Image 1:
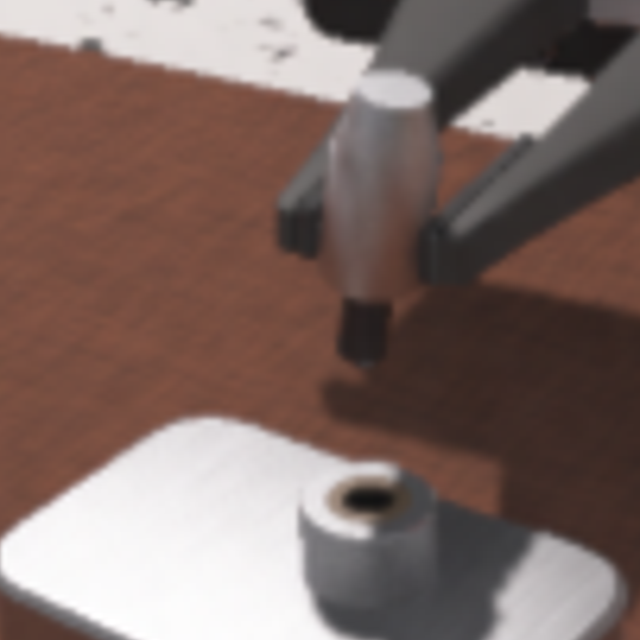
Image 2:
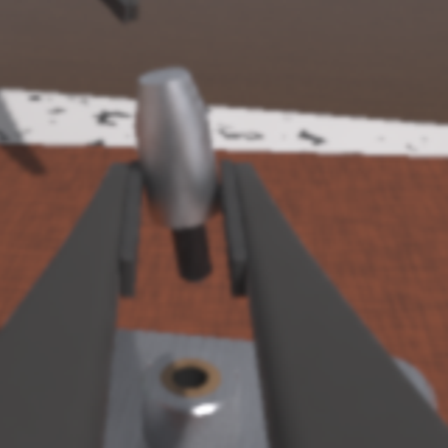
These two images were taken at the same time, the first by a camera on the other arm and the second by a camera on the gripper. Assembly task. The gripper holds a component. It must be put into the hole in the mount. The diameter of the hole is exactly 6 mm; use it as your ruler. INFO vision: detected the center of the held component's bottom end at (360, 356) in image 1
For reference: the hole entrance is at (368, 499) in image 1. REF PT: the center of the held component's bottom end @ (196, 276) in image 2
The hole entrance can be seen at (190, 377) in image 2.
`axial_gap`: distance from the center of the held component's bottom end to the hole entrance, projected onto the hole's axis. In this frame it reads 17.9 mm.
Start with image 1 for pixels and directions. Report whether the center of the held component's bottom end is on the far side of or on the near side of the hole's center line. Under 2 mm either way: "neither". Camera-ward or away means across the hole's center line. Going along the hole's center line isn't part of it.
neither
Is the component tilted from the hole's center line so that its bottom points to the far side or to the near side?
Far side
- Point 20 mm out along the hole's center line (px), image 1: (365, 343)
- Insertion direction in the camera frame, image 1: [0.05, 0.87, 0.49]
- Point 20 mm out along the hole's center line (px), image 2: (190, 262)
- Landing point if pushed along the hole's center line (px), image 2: (196, 379)
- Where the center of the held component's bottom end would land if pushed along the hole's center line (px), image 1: (363, 495)
